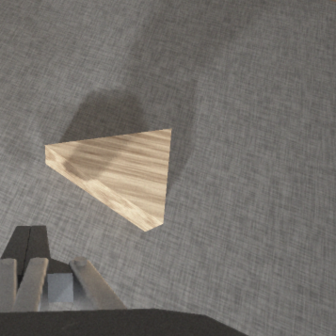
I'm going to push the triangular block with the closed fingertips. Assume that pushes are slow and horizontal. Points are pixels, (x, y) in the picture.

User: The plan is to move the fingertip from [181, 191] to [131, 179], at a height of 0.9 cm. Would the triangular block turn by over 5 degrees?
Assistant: No
